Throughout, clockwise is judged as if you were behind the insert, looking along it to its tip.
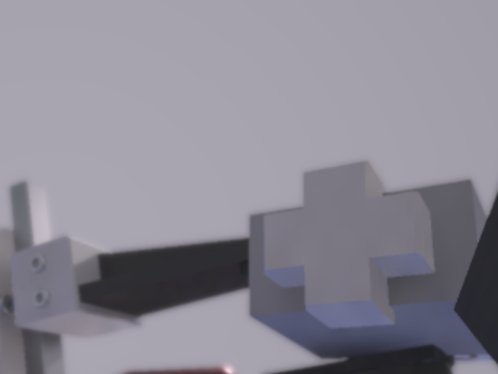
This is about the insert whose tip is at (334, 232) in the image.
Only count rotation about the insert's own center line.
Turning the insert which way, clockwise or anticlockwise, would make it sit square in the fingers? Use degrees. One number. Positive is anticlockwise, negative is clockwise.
-8
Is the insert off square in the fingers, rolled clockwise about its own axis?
No
